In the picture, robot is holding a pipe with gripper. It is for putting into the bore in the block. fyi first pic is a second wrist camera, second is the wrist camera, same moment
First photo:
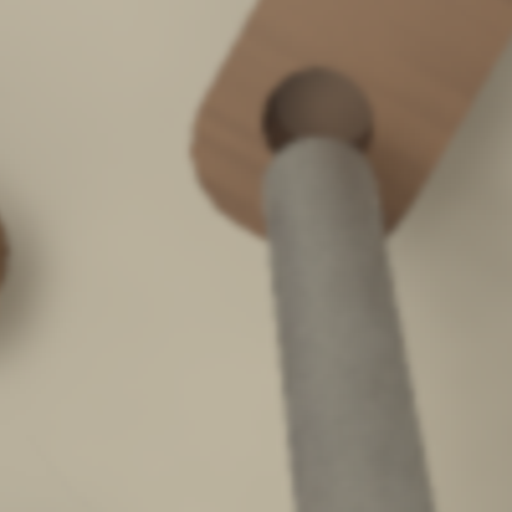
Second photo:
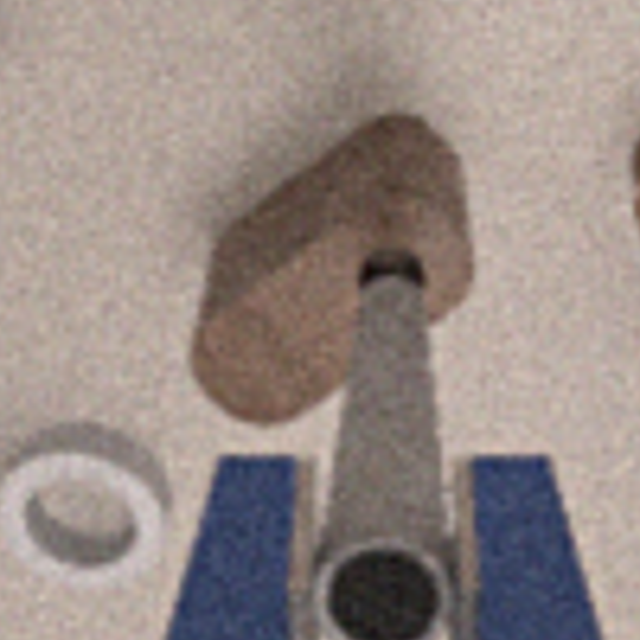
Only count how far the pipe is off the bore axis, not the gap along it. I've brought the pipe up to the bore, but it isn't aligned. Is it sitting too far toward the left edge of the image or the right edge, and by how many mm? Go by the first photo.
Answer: The right edge, 1.1 mm
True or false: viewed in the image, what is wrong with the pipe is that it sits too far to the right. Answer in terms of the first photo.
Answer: True
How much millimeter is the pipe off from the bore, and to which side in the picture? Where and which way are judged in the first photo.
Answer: 1.1 mm to the right
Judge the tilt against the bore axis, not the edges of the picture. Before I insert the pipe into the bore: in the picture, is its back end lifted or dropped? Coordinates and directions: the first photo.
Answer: Dropped
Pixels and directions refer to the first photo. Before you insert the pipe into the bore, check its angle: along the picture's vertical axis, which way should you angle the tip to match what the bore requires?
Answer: Down
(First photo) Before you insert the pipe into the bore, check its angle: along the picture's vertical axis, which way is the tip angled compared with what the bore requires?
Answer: Up
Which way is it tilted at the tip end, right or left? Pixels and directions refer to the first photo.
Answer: left
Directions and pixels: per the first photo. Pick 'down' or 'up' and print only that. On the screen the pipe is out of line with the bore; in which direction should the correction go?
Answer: up
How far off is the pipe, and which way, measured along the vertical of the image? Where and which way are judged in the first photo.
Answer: 2.9 mm toward the bottom
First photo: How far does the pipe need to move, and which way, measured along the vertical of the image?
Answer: 2.9 mm toward the top
